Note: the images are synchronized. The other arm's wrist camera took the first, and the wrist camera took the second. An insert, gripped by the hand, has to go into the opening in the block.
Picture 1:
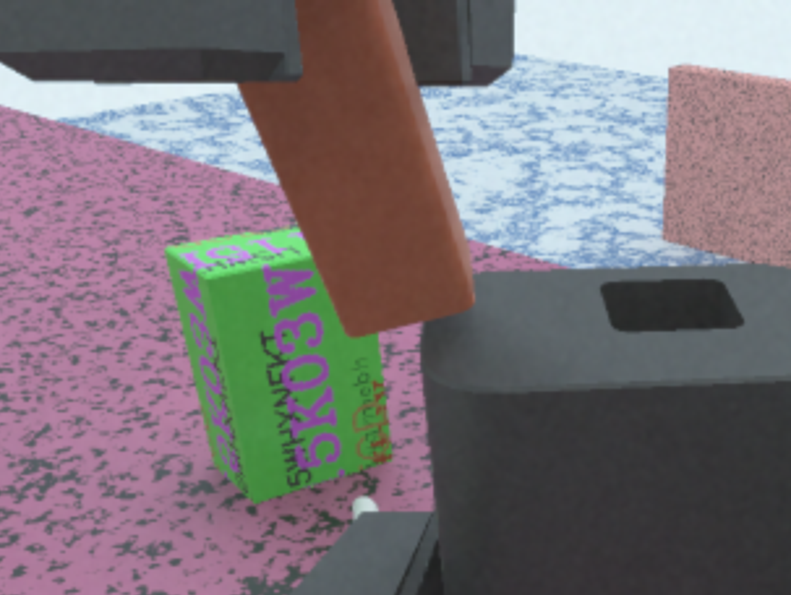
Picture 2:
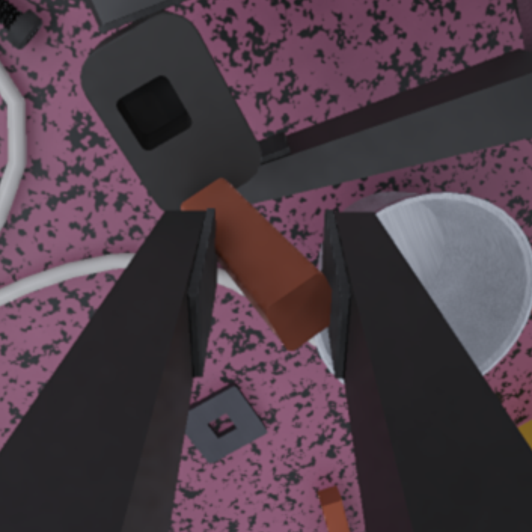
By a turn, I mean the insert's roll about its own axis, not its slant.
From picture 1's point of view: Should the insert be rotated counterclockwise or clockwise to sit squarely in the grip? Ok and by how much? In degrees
Clockwise, 26°
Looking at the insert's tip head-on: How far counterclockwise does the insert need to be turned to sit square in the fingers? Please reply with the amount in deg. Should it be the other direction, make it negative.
26
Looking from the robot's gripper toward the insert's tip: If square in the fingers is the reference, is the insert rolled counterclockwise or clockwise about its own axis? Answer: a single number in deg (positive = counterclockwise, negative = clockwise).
26
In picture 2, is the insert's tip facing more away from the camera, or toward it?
Away
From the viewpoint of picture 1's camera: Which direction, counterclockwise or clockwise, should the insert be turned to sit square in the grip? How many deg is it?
Clockwise, 26°
